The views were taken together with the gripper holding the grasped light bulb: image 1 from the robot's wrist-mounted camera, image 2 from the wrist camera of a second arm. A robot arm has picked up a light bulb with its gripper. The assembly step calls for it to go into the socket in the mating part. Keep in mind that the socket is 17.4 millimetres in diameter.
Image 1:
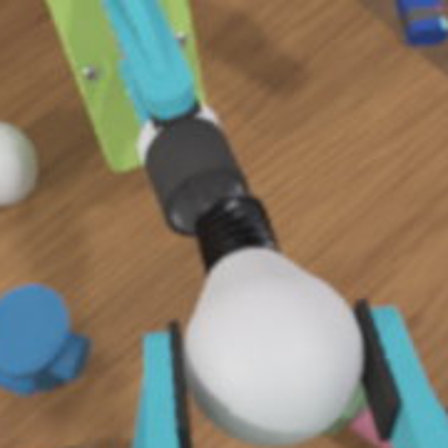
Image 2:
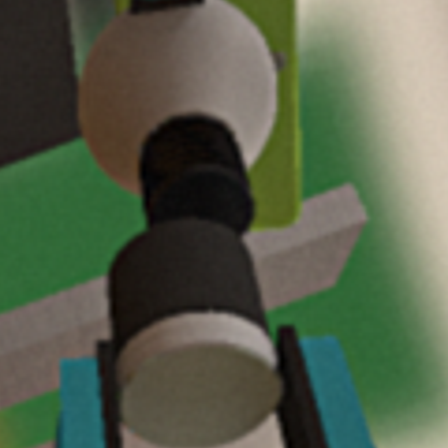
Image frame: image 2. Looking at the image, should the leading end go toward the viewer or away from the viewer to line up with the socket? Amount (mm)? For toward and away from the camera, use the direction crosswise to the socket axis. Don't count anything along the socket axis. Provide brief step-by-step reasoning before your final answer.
Image 2: leading end at (200, 218), socket at (179, 278)
Image 1: leading end at (229, 217), socket at (207, 204)
Let g be the gap along the axis, d the offset away from image 2's camera, and s the offset to the right in image 2
s ≈ 4.6 mm
In image 2 it looks 8.2 mm out along the axis: 0.67 g - 0.74 d + 0.02 s = 8.2
In image 1 it looks 3.3 mm across the axis (right is positive): -0.95 d + 0.3 s = 3.3
Solving: g = 9.9 mm, d = -2.0 mm
So: away, 2.0 mm
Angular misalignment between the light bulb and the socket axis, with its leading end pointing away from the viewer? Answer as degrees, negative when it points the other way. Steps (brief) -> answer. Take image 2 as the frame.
Leading end at (200, 218)
50 mm back along its center line: (169, 70)
If it were straight, that would be at (167, 44)
The difference has a component of 25.4 px away from the viewer
At about 5.02 px/mm, that's 25.4 / 5.02 = 5.1 mm
Its rear end leans asin(5.1 / 50) = 6° that way, so its leading end points toward the viewer
So: -6
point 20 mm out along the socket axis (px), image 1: (234, 266)
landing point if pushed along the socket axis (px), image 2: (209, 261)
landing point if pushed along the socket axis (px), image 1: (215, 187)
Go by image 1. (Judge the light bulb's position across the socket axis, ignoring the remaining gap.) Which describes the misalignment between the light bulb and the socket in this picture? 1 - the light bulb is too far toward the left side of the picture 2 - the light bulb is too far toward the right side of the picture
2
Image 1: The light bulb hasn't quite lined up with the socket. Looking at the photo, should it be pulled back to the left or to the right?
It should be pulled back to the left.
